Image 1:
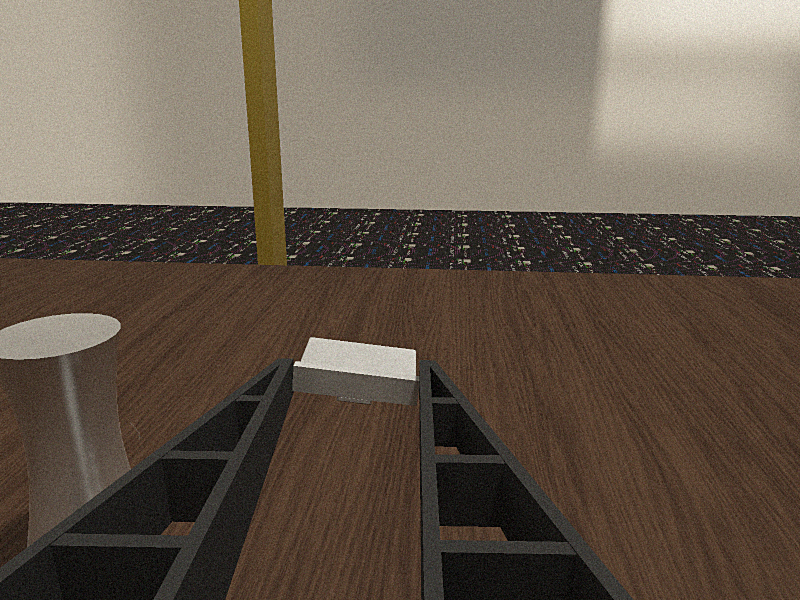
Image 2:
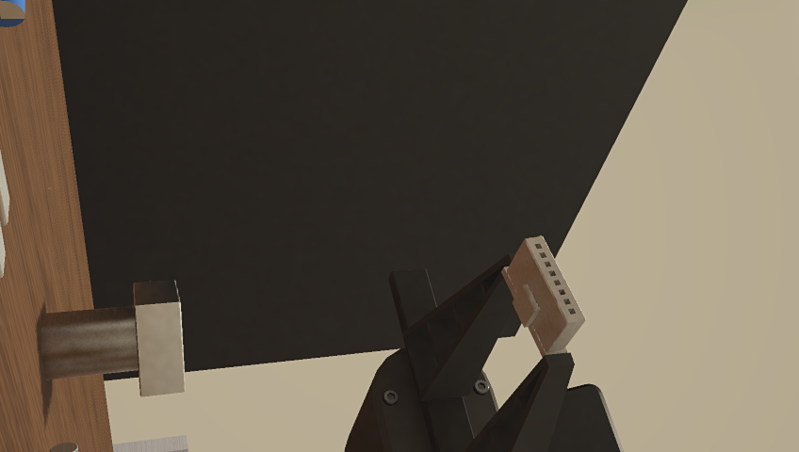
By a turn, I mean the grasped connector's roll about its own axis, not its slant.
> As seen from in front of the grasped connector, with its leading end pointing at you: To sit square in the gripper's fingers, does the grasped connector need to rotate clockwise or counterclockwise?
Clockwise
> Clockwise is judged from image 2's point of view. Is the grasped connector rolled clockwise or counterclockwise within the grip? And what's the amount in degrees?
7° counterclockwise
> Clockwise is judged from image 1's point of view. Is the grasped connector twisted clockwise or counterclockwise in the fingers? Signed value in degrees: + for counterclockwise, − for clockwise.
-7
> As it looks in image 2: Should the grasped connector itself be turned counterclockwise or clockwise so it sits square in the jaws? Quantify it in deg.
7° clockwise
